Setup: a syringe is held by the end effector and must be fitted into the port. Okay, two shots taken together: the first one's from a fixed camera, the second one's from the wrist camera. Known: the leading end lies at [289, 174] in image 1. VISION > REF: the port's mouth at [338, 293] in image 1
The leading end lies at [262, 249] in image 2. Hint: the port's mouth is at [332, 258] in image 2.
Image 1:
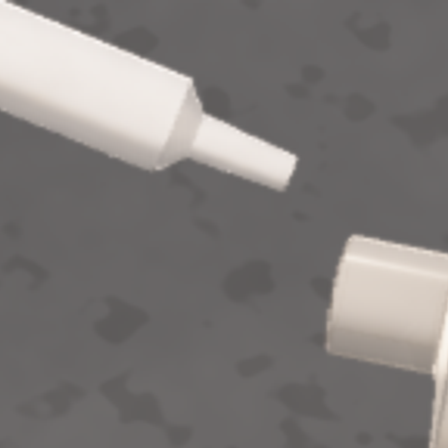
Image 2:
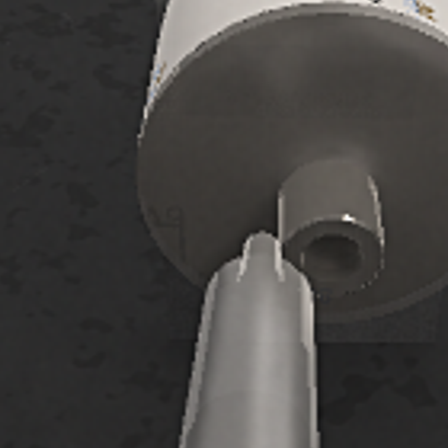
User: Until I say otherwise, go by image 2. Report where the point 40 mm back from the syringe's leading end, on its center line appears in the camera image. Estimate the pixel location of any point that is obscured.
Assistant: [250, 432]
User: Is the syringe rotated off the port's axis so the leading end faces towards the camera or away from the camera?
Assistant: away
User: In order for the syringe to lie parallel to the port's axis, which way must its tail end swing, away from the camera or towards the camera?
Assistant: away
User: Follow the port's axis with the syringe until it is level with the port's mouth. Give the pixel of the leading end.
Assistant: [263, 207]
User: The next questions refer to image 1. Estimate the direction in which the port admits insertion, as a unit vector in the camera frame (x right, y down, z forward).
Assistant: [0.96, 0.22, -0.15]
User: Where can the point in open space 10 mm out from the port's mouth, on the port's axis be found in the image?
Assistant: [253, 276]
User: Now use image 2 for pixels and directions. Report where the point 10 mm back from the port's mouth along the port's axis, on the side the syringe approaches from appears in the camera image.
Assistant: [335, 310]
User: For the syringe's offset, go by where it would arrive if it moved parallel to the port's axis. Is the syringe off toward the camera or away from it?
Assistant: toward
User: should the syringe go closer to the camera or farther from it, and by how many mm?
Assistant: farther from the camera, 8.6 mm
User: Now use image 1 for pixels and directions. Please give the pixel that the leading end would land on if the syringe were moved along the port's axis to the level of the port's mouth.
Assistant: [360, 188]
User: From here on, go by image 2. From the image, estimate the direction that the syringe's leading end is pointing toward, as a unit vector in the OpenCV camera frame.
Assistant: [0.03, -0.20, 0.98]
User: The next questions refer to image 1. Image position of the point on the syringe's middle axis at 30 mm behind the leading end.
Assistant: [45, 73]
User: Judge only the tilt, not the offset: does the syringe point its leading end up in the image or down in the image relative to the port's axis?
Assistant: down
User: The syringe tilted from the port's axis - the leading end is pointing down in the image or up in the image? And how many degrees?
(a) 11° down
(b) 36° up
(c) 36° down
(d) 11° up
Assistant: a
